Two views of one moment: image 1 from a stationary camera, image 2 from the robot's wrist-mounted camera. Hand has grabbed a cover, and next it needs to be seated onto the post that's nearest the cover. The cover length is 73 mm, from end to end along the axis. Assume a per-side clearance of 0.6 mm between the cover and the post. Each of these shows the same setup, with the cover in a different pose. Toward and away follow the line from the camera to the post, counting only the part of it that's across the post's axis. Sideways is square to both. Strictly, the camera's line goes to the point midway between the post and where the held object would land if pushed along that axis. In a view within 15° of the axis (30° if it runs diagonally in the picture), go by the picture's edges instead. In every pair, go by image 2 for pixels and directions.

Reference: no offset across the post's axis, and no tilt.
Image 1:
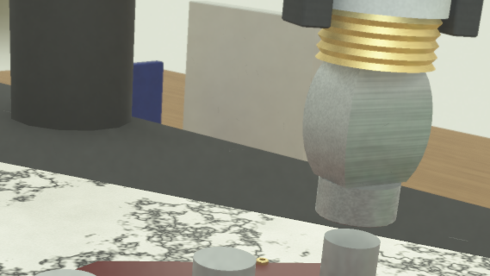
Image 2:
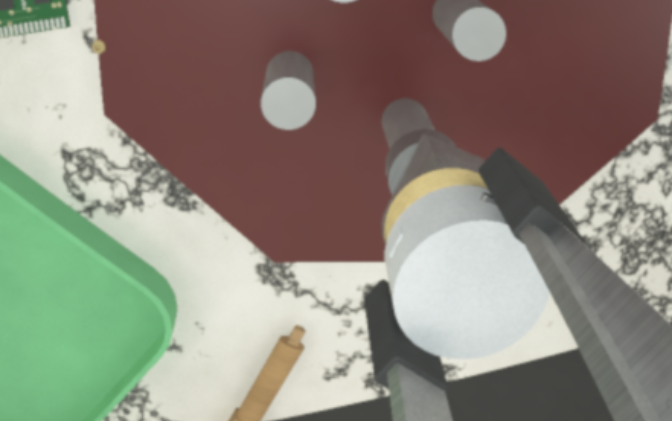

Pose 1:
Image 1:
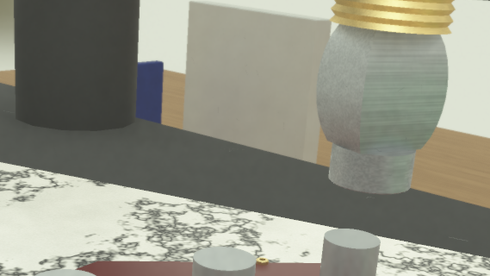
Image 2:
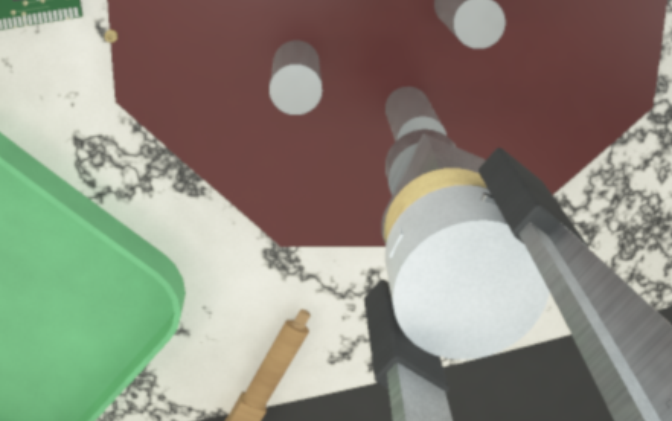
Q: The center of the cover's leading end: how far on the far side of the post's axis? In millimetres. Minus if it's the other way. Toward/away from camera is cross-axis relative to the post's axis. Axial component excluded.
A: +0.6
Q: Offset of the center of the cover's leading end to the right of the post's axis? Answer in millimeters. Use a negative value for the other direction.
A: -2.6
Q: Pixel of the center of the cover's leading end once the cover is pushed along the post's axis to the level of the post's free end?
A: [415, 145]
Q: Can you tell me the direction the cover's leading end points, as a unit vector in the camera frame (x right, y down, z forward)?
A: [0.00, -0.45, 0.89]

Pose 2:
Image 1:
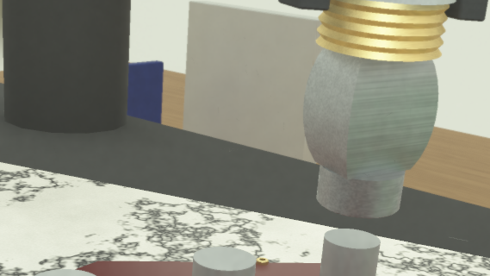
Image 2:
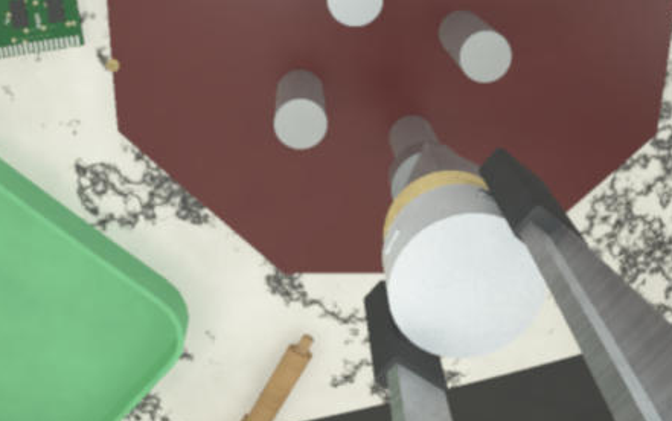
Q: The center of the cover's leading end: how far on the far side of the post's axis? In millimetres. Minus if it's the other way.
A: -4.7
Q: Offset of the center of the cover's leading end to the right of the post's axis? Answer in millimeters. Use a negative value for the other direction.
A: -0.4
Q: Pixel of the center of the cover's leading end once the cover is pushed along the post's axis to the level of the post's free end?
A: [420, 162]
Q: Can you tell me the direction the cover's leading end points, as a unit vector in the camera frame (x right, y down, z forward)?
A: [0.03, -0.39, 0.92]
